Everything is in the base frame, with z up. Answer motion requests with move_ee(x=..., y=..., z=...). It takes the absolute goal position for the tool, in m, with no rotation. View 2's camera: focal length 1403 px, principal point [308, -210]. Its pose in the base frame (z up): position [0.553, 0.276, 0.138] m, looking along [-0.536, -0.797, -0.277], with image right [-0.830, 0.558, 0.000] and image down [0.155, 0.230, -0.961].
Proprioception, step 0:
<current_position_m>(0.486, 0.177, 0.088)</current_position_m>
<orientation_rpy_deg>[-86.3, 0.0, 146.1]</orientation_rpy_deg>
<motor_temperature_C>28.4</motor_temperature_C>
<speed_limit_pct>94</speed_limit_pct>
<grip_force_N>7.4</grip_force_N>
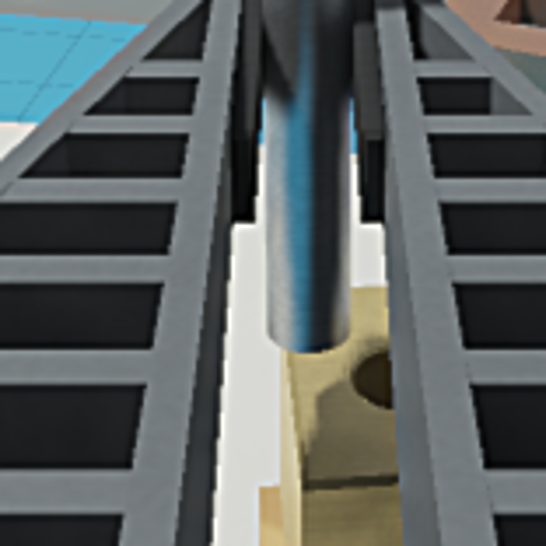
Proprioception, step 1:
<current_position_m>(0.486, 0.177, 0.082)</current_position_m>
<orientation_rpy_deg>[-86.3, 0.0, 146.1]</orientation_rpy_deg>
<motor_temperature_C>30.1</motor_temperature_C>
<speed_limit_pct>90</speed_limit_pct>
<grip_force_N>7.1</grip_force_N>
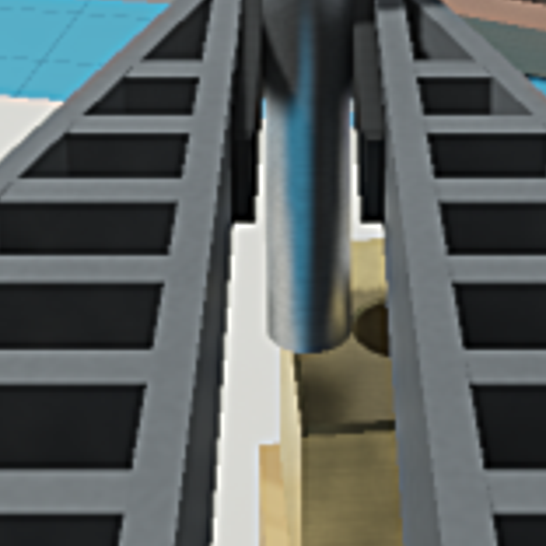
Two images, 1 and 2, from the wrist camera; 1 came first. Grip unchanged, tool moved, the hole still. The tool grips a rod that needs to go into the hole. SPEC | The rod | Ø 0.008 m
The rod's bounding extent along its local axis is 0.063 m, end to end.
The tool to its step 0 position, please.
move_ee(x=0.486, y=0.177, z=0.088)
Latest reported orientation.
[-86.3, 0.0, 146.1]
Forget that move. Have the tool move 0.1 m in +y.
move_ee(x=0.486, y=0.277, z=0.082)
